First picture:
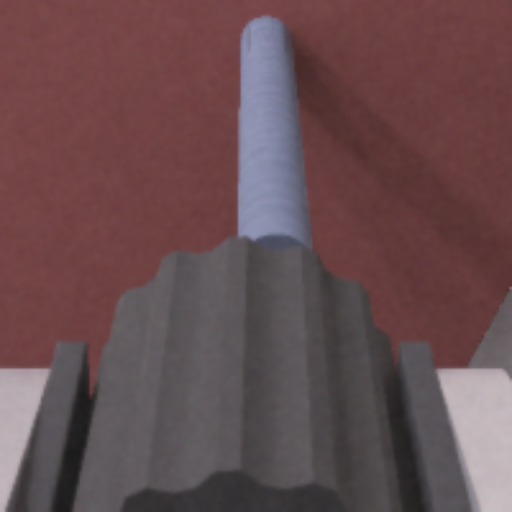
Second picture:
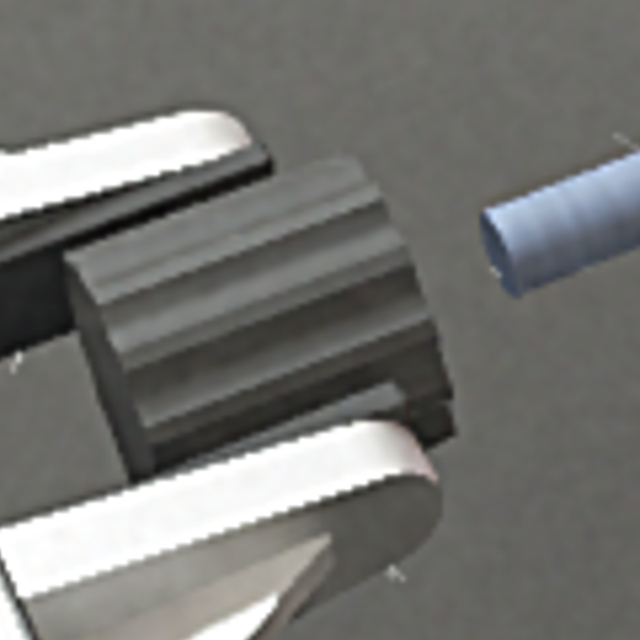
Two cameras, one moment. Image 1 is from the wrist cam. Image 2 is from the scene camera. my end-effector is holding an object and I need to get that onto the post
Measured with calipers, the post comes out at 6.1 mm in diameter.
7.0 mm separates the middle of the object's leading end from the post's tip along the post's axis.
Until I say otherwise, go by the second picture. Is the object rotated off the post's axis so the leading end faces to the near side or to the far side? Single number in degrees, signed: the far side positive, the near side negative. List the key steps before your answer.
If it were straight, the object would be seen about 78° from end-on
It's seen about 79° from end-on
Its back end leans 79 - 78 = 1° to the far side, so its leading end points to the near side
=> -1
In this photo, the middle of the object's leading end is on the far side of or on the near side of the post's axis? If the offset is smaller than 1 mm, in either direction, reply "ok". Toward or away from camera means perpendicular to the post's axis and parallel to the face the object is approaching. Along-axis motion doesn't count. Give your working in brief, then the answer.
The second picture: leading end at (394, 296), post at (498, 255)
The first picture: leading end at (247, 363), post at (275, 268)
Let g be the gap along the axis, d the offset away from the second picture's camera, and s the offset downward in the second picture
s ≈ 0.0 mm
In the second picture it looks 7.6 mm out along the axis: 0.97 g + 0.23 d = 7.6
In the first picture it looks -2.4 mm across the axis (right is positive): -0.63 d + 0.77 s = -2.4
Solving: g = 6.9 mm, d = 3.8 mm
=> Far side
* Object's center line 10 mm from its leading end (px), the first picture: (244, 475)
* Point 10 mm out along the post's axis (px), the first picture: (279, 357)
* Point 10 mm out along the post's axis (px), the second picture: (363, 308)
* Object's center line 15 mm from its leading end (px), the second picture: (189, 374)
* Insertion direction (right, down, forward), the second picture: [0.91, -0.31, 0.28]
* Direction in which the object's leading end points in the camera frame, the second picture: [0.91, -0.31, 0.26]
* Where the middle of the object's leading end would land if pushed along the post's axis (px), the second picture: (486, 260)
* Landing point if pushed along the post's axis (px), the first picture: (247, 301)
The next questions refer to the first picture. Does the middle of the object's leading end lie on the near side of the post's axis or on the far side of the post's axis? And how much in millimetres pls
3.0 mm to the far side
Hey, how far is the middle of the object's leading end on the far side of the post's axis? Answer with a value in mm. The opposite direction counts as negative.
+3.0
